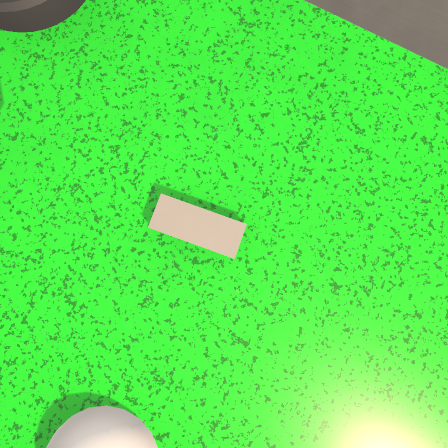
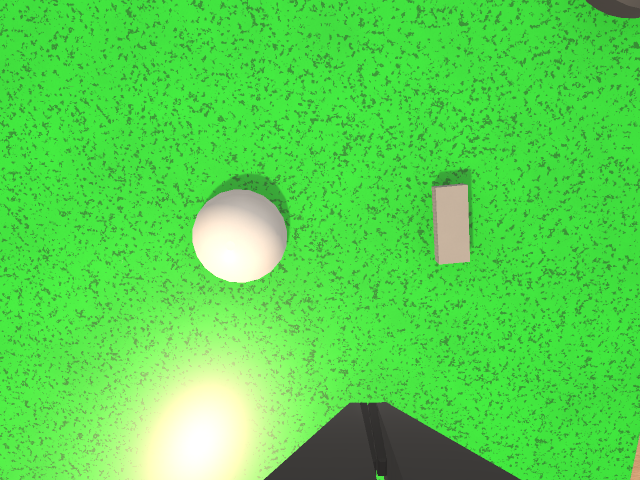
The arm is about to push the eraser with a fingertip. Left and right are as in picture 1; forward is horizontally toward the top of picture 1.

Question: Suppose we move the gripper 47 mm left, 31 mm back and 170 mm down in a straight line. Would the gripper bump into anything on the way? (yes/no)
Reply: yes
